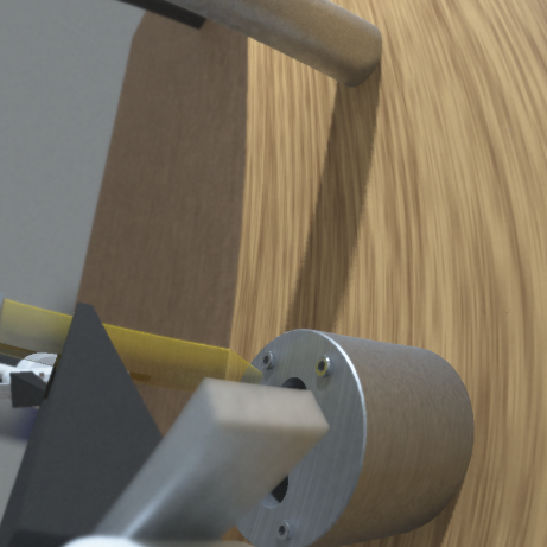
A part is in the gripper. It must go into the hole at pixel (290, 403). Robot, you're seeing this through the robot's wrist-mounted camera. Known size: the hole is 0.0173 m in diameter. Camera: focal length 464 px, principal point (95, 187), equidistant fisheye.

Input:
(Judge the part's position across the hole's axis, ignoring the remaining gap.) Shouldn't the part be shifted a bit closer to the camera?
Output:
Yes
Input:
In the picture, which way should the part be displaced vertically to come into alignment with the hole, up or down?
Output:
Down
